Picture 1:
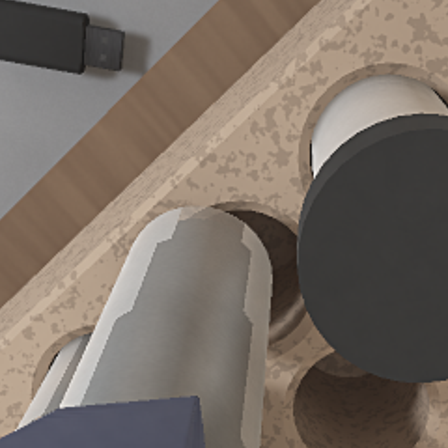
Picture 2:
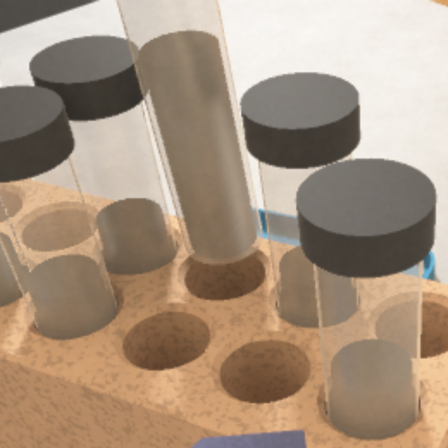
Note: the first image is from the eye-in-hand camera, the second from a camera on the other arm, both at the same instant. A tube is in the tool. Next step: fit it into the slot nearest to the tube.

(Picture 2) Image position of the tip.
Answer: (225, 242)
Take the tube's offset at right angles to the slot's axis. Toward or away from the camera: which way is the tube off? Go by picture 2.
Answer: Away from the camera
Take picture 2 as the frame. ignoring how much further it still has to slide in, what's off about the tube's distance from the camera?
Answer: it's too far
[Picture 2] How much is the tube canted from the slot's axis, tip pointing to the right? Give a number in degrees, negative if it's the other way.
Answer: 2
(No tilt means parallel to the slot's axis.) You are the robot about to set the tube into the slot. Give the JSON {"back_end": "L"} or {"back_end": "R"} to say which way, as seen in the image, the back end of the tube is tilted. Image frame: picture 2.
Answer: {"back_end": "L"}
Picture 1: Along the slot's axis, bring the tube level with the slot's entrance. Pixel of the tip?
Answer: (202, 267)
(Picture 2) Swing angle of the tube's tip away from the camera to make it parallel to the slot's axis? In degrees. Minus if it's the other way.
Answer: 0
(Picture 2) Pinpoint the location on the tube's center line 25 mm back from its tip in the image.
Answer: (209, 174)
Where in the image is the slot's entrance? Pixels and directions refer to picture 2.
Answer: (224, 270)
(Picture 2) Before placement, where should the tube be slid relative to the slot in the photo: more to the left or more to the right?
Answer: It should be slid more to the left.
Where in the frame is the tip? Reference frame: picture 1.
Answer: (200, 276)
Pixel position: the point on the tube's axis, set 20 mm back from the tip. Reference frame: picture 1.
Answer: (189, 318)
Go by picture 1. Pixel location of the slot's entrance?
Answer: (241, 285)
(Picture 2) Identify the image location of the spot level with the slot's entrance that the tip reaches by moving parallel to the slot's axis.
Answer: (227, 256)
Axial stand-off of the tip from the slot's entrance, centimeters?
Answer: 0.54 cm
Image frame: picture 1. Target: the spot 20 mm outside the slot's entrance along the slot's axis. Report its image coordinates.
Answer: (235, 322)
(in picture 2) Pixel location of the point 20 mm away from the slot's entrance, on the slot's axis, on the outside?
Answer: (214, 217)
